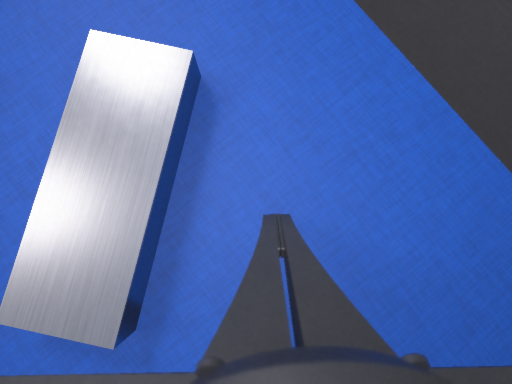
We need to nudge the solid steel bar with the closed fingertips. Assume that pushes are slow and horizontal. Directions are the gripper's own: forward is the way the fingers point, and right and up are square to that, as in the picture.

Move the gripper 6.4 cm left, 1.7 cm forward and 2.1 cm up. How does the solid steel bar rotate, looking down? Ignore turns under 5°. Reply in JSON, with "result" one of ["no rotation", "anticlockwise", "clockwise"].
{"result": "anticlockwise"}

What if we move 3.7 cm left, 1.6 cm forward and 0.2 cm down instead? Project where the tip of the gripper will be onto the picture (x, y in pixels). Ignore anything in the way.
[193, 201]
